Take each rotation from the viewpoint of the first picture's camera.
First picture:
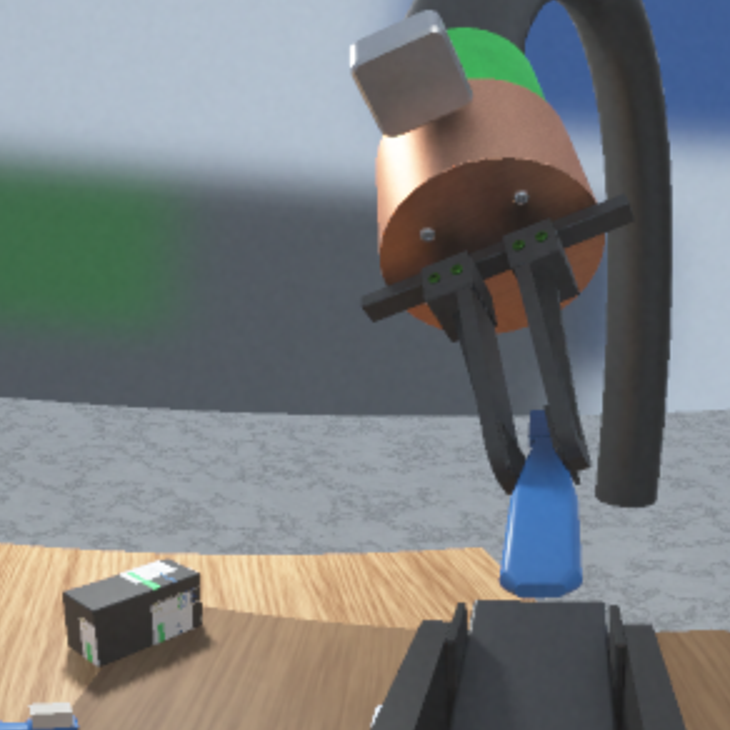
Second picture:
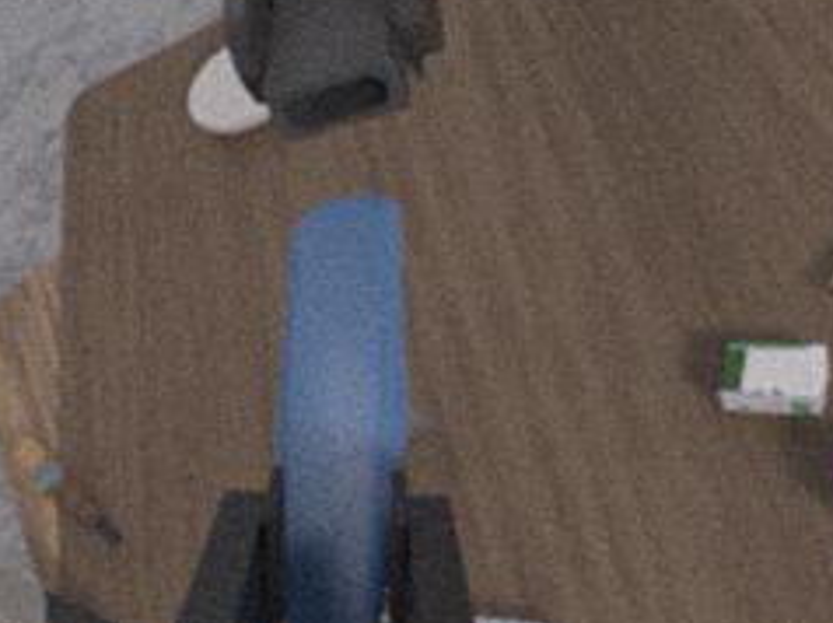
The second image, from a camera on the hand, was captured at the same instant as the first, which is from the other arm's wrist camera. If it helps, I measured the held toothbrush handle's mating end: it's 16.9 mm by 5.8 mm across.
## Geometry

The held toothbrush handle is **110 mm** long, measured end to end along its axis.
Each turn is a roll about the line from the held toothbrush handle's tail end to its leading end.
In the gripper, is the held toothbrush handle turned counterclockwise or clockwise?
clockwise
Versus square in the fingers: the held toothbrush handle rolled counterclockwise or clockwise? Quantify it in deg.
clockwise, 19.6°
